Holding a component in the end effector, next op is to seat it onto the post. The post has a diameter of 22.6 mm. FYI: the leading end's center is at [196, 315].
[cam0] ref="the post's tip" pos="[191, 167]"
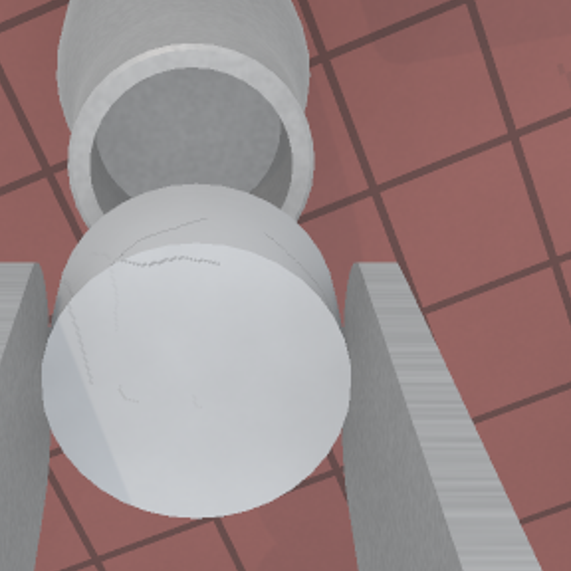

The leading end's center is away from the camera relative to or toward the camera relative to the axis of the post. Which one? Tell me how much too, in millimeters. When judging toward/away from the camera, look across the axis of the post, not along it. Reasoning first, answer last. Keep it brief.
Leading end at [196, 315], post at [191, 167]
Gap along the axis ≈ 1.4 mm
Pushed straight on, it lands at [195, 309]
Its miss has a component of 141.4 px away from the camera
Scale that way ≈ 10.02 px/mm
Offset = 141.4 / 10.02 = 14.1 mm
Final answer: 14.1 mm away
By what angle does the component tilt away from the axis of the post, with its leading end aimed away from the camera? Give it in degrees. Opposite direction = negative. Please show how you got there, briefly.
If it were straight, the component would be seen about 24° from end-on
It's seen about 25° from end-on
Its rear end leans 25 - 24 = 1° away from the camera, so its leading end points toward the camera
Final answer: -1
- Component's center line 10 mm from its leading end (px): [196, 363]
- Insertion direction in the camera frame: [-0.03, -0.44, 0.90]
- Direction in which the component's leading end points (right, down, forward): [0.00, -0.45, 0.89]
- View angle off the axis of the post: 18 degrees
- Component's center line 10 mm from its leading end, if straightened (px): [199, 361]
